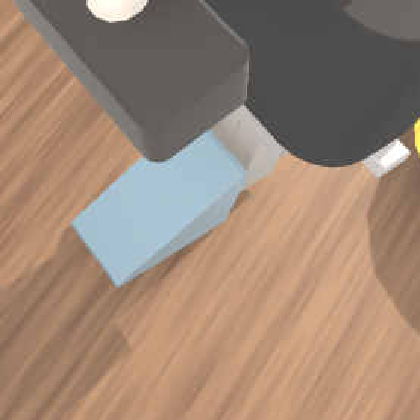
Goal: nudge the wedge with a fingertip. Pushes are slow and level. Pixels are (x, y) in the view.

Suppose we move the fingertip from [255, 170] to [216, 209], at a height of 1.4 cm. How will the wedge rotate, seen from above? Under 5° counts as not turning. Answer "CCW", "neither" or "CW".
CW
